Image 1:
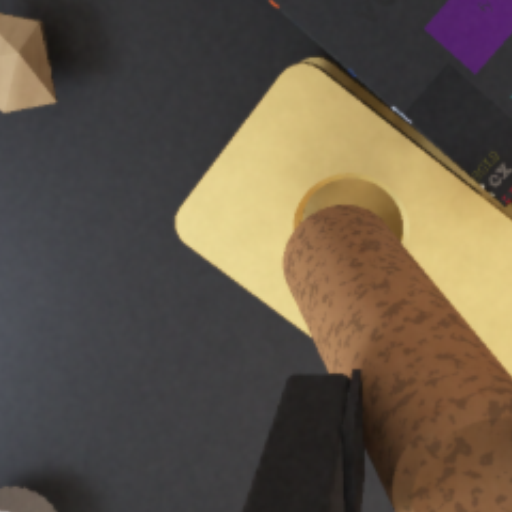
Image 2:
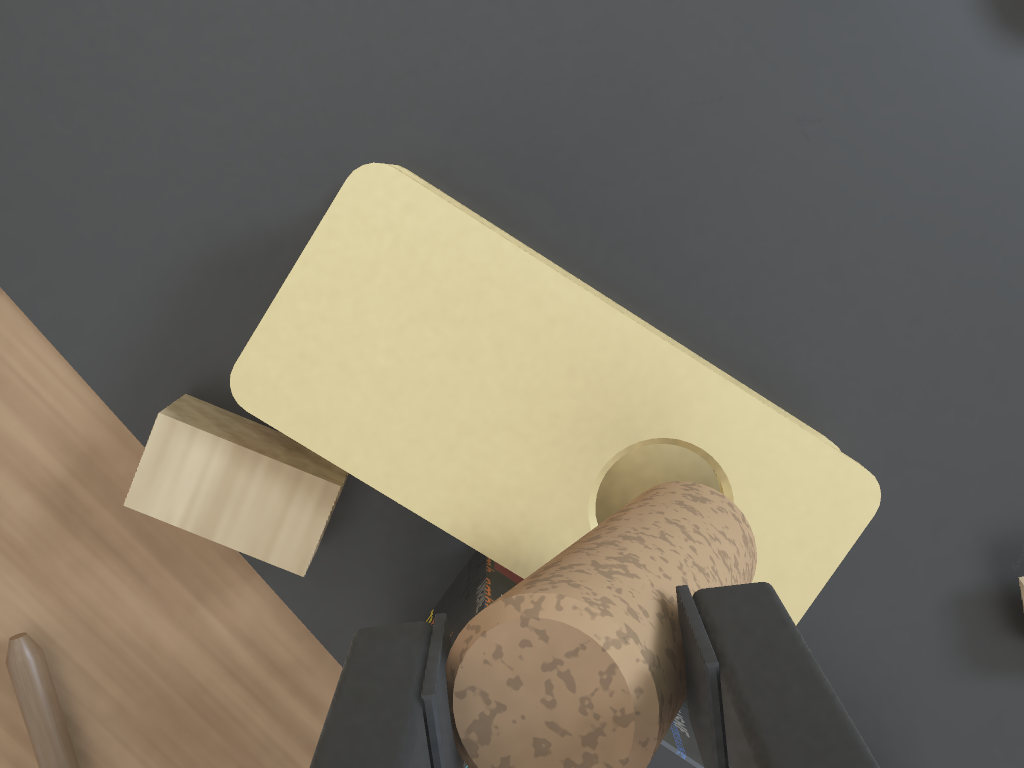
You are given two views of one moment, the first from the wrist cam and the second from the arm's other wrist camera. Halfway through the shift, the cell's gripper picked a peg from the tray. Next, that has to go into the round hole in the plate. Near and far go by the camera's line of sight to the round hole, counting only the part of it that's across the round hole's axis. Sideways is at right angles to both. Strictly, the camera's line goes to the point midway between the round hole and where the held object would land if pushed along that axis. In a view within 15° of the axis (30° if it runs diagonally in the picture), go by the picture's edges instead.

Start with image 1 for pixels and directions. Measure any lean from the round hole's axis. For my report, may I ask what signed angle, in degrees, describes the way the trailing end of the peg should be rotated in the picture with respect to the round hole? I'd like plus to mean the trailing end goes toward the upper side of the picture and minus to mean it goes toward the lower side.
+7°
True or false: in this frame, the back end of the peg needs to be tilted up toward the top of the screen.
True
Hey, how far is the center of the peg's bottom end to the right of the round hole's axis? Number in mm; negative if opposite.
-0.9
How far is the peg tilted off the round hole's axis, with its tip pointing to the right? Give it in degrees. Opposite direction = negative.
-19
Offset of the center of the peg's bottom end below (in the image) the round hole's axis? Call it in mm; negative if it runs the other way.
-0.5
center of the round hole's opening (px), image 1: (351, 230)
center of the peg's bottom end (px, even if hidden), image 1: (337, 255)
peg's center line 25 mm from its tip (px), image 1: (371, 308)
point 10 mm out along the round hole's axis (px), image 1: (347, 241)
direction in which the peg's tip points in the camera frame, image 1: [-0.31, -0.32, 0.90]
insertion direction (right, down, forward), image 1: [0.02, -0.21, 0.98]
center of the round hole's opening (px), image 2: (661, 509)
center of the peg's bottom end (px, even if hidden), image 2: (686, 549)
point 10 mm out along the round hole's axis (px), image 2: (669, 525)
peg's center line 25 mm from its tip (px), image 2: (653, 586)
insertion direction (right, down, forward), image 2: [-0.01, -0.17, 0.98]
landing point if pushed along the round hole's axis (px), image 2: (666, 511)
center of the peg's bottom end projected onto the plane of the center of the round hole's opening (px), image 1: (346, 228)
